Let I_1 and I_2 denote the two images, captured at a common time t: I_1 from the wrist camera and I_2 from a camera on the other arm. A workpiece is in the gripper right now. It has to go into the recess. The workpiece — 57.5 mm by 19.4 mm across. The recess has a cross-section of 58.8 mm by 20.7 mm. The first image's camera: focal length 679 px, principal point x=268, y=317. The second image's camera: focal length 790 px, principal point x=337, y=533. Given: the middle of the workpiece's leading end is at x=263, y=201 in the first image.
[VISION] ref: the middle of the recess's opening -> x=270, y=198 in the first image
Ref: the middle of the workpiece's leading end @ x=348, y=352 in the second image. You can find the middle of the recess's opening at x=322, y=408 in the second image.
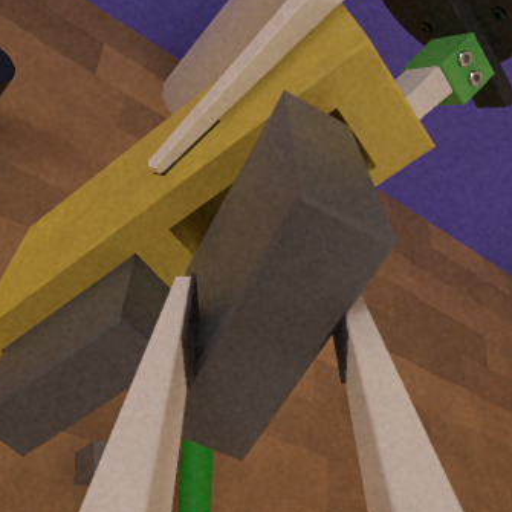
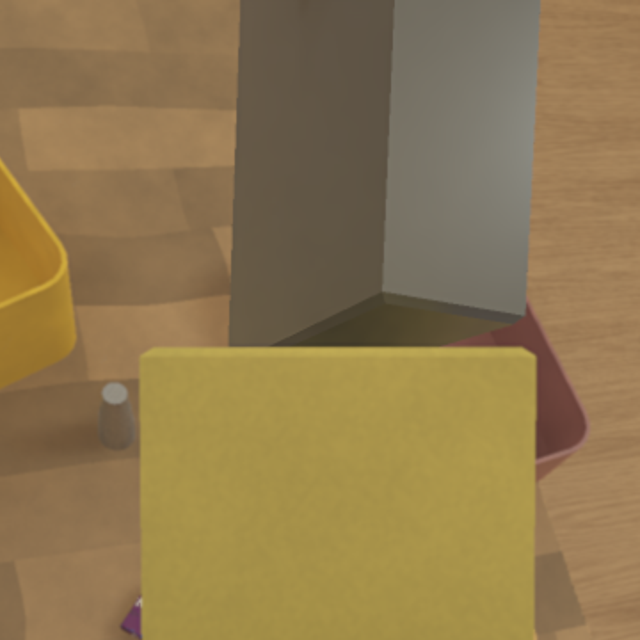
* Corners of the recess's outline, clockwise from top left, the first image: x=168, y=229, x=336, y=107, x=376, y=166, x=213, y=277
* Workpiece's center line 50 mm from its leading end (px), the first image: x=266, y=291
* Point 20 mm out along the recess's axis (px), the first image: x=273, y=230
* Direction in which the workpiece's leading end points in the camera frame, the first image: [-0.02, -0.53, 0.85]
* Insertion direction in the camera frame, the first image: [-0.04, -0.56, 0.83]
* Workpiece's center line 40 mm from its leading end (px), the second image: x=359, y=75
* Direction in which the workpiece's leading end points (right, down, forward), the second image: [-0.04, 1.00, 0.04]
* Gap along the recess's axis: 8.2 mm
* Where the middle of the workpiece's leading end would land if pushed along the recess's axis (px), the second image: x=348, y=408
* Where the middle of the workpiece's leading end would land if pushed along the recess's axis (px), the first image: x=262, y=189
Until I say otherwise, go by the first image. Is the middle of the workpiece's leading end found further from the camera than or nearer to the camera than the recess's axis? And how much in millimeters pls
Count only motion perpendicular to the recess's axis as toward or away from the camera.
Nearer, 3.1 mm
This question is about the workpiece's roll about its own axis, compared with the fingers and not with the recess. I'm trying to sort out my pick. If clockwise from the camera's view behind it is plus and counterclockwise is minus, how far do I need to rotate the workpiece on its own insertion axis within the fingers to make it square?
-29.7°
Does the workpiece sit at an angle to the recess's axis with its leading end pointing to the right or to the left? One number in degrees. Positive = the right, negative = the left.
1.1
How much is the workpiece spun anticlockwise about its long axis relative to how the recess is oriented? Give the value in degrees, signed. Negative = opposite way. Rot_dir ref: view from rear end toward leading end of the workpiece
24.9
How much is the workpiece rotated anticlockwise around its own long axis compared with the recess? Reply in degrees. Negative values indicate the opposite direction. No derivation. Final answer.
24.9
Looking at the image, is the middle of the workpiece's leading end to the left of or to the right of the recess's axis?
Left
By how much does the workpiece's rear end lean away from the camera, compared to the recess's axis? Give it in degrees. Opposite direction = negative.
-2.0
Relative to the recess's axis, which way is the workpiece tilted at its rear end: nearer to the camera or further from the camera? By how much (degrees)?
Nearer, 2.0°
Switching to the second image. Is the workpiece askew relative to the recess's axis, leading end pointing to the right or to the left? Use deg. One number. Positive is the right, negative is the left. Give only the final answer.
-2.3
